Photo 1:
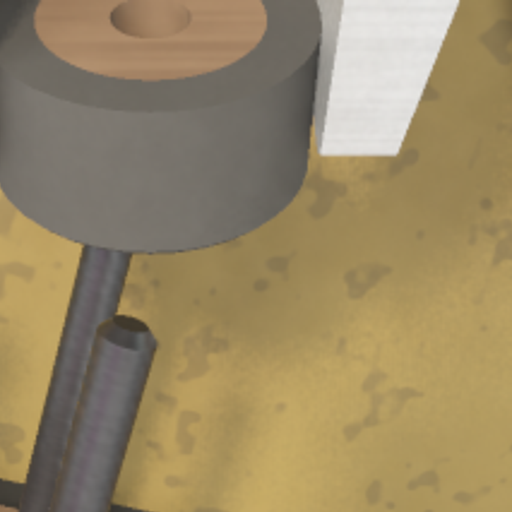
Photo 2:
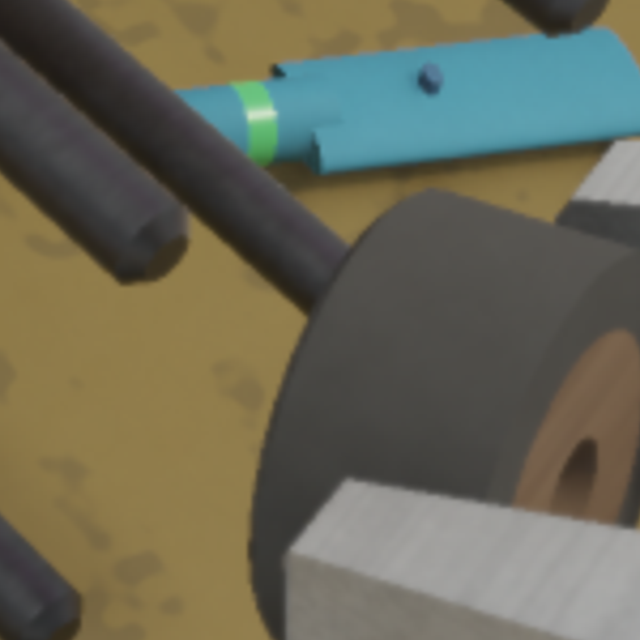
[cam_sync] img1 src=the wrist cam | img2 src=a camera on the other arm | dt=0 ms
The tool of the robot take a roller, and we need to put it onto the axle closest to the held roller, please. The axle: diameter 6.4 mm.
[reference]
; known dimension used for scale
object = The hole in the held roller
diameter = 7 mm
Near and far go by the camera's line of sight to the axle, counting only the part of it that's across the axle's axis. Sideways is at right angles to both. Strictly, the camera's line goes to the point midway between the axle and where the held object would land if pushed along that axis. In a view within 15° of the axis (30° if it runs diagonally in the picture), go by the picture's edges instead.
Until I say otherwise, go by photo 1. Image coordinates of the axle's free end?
[130, 323]
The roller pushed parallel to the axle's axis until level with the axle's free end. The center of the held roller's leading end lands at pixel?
[110, 313]
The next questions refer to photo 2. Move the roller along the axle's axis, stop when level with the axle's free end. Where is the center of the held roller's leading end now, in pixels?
[186, 260]
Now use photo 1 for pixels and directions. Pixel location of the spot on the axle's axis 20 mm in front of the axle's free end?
[187, 120]
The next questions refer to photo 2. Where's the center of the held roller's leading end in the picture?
[359, 417]
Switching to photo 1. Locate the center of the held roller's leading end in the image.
[150, 163]
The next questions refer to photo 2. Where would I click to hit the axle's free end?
[167, 259]
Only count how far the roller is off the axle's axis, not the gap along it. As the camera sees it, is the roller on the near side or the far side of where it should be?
the far side
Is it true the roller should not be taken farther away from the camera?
Yes
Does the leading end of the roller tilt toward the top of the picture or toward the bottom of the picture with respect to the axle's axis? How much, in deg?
down, 22 degrees
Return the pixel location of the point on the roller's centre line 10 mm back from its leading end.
[514, 472]
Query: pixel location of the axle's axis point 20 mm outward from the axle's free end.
[401, 472]
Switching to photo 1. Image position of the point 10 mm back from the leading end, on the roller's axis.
[150, 58]
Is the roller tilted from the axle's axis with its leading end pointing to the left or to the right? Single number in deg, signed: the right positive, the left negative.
13
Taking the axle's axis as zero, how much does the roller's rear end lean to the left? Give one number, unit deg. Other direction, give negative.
13
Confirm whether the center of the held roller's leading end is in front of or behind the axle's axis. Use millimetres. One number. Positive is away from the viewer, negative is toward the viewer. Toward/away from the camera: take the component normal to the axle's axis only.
1.2
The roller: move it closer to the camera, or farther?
Closer
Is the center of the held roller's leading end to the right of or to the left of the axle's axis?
left
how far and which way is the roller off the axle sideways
2.2 mm left
